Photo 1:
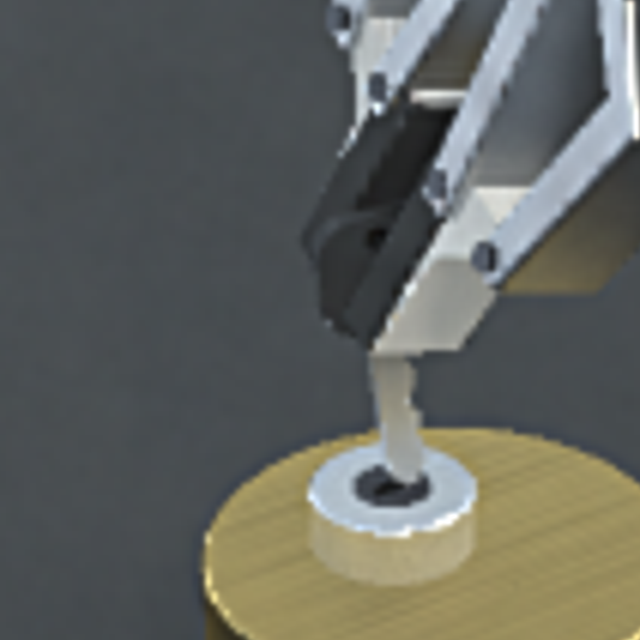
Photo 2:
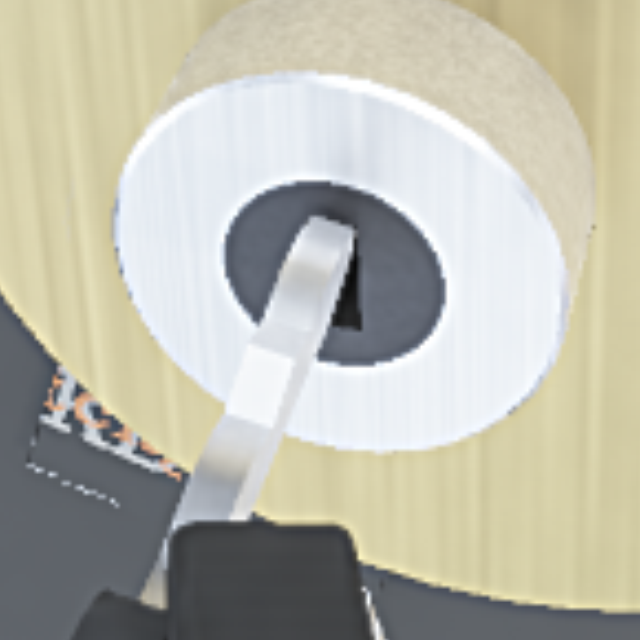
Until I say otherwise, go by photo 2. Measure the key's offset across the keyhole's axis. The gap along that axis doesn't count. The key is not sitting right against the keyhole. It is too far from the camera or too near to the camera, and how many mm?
Too near to the camera, by 3 mm.

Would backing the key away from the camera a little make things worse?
No

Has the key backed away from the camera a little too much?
No

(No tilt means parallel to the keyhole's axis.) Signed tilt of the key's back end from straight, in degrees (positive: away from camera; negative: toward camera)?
+7°

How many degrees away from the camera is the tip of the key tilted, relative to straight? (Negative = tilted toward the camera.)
-7°

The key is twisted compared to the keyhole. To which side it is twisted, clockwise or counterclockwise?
Clockwise

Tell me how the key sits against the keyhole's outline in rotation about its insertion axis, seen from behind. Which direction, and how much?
Clockwise, 12 degrees

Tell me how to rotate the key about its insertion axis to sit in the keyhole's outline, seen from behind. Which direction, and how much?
Counterclockwise, 12 degrees
